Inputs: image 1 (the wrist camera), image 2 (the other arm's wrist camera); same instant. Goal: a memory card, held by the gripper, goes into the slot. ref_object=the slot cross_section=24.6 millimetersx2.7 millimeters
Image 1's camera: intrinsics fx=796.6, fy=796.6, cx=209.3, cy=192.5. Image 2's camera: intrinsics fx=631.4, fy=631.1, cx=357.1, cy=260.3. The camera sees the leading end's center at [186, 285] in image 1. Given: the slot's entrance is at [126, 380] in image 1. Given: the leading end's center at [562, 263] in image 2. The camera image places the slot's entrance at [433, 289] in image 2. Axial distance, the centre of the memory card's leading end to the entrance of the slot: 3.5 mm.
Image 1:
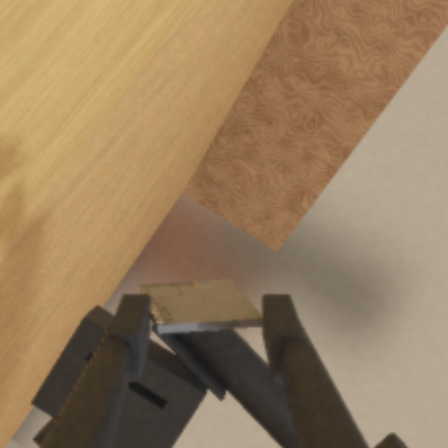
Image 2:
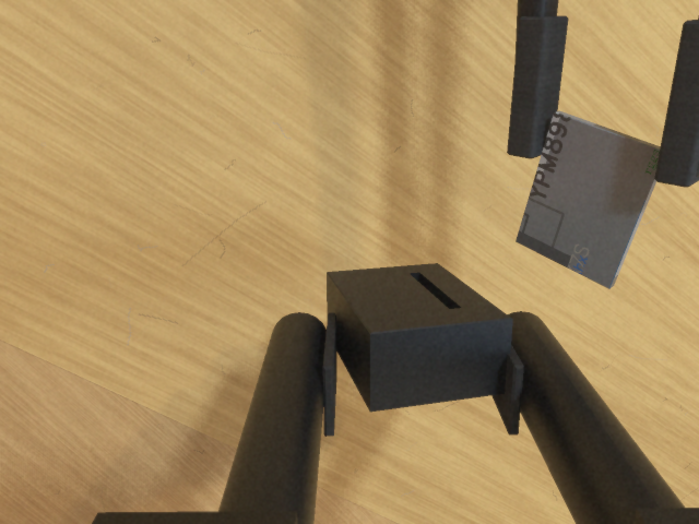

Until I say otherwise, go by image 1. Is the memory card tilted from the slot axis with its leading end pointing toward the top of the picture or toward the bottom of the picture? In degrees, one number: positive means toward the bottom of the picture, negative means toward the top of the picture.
-6.2

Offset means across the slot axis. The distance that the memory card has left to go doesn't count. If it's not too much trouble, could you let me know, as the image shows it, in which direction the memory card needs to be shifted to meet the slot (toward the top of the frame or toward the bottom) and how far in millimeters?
Toward the bottom of the frame, 26.4 mm

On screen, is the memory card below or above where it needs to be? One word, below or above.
above

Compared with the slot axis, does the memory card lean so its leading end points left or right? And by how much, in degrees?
Left, 16.1°

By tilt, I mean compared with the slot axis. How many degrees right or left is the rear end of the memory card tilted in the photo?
16.1° right.

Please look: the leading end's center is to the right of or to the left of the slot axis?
Right

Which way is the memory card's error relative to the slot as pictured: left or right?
Right

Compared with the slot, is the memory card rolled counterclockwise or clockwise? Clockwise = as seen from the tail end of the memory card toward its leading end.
Counterclockwise

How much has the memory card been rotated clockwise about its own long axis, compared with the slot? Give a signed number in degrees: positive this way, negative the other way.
-32.2

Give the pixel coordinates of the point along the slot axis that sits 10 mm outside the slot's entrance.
[119, 392]

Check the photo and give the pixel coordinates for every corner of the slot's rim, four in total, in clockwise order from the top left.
[90, 351], [167, 401], [162, 409], [85, 359]

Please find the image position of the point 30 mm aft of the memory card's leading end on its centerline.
[209, 322]

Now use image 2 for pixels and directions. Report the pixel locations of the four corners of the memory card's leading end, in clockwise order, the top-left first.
[515, 242], [519, 239], [613, 286], [609, 289]

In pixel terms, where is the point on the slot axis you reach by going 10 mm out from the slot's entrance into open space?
[434, 244]

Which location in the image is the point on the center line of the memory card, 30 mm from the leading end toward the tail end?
[606, 139]

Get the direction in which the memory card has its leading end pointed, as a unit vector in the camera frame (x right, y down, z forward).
[-0.12, 0.84, 0.53]

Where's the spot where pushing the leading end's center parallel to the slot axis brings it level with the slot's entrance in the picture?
[561, 277]

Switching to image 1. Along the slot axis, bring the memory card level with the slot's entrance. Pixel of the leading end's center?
[187, 283]

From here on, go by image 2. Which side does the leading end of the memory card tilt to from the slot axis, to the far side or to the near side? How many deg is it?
Far side, 13.7°
